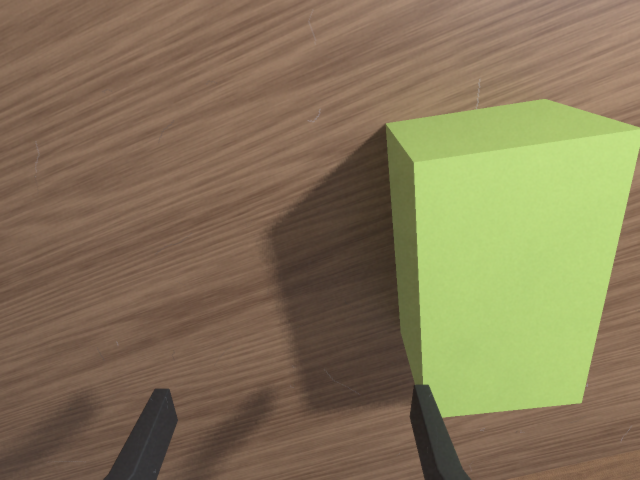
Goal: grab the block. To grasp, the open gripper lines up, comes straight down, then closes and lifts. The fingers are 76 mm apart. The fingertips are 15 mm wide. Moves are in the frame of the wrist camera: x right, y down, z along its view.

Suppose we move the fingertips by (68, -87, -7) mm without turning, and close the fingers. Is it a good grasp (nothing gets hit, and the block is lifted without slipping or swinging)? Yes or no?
Yes

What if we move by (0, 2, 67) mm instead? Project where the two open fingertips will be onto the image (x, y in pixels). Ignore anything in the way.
(224, 352) and (379, 350)

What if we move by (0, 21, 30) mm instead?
(202, 426) and (393, 424)

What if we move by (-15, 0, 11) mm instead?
(142, 391) and (360, 388)

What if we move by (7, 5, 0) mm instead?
(196, 420) and (433, 417)

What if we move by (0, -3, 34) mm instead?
(204, 362) and (392, 360)

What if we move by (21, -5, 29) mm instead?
(255, 362) and (449, 359)
